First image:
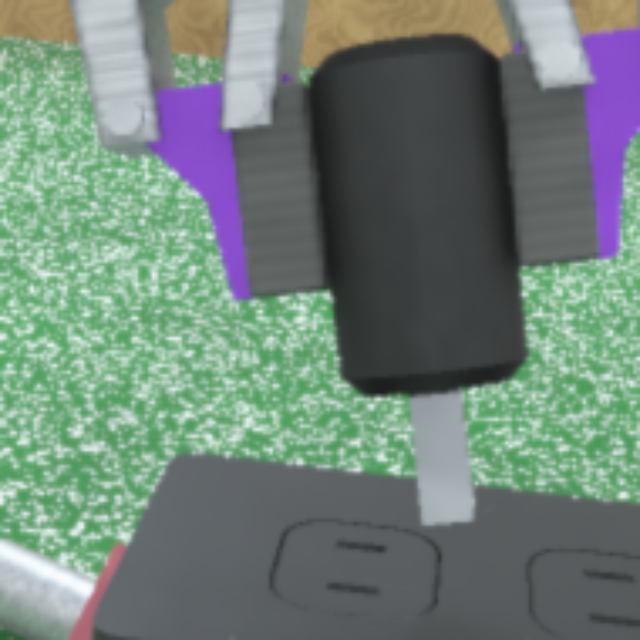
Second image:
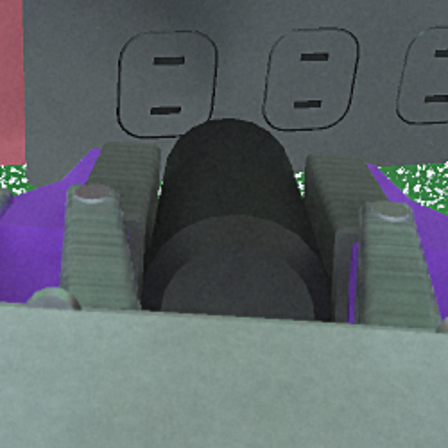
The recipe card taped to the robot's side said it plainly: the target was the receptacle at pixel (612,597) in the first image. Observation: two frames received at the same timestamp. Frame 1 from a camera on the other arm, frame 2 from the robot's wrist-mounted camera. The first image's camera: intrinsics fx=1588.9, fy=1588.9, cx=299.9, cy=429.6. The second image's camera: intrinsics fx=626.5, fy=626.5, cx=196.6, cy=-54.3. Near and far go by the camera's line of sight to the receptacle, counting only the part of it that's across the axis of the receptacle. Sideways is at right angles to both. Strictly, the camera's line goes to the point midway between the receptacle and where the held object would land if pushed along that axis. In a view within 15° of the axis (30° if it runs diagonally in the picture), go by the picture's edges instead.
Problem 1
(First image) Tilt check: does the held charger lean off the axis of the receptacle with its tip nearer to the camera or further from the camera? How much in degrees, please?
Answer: 16° nearer
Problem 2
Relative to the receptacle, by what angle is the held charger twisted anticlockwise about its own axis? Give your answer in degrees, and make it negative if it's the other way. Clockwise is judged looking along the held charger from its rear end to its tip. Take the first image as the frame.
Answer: 0
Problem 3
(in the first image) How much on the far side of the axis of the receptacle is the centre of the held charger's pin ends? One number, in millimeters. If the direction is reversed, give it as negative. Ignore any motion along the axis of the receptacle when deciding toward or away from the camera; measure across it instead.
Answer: -9
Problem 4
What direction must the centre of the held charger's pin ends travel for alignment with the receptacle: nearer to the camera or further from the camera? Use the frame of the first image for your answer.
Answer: Further
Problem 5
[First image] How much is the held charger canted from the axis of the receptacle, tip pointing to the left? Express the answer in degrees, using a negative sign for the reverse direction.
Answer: -14
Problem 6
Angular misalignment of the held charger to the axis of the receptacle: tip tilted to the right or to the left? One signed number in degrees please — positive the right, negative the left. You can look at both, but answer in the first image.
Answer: +14
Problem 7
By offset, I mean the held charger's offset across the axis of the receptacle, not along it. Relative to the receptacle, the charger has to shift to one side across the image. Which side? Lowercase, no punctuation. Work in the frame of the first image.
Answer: right
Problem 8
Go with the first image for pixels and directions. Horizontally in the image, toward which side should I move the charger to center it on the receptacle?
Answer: The right.
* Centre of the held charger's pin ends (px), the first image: [449, 518]
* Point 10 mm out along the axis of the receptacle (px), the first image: [623, 529]
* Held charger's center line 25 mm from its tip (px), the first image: [429, 321]
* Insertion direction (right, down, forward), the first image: [-0.08, 0.92, 0.37]
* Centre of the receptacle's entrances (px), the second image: [311, 81]
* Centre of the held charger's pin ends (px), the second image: [225, 143]
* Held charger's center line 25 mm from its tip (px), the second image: [229, 195]
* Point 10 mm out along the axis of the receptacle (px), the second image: [327, 105]
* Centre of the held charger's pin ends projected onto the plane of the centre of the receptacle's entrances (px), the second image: [214, 111]
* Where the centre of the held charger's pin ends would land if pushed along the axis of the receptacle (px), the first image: [439, 601]
